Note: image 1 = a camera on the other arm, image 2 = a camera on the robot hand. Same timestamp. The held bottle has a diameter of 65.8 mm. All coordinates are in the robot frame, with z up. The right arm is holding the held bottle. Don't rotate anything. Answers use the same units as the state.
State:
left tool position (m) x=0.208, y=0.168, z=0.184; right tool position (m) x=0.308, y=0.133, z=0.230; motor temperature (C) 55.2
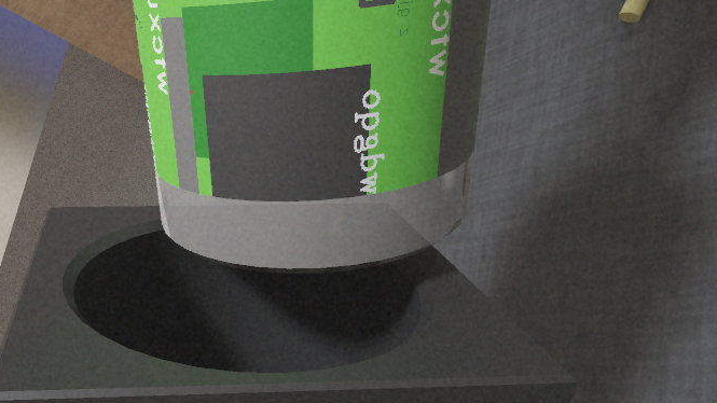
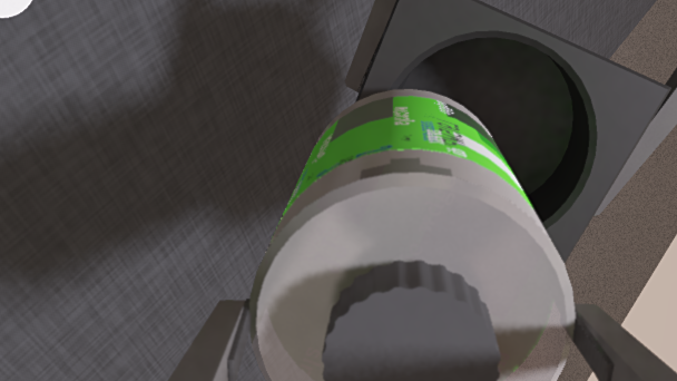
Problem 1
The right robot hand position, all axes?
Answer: x=0.308, y=0.133, z=0.230

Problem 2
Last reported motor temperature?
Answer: 55.2 C
